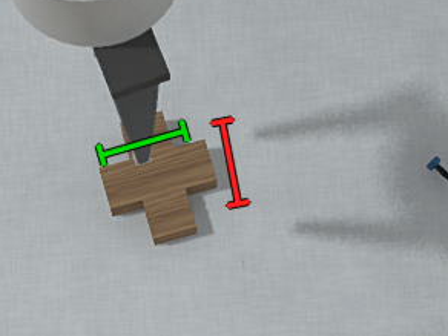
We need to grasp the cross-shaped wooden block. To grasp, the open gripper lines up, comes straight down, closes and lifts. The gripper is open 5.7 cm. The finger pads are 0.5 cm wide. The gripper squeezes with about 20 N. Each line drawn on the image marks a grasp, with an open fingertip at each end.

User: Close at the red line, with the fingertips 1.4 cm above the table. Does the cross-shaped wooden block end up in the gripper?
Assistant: No
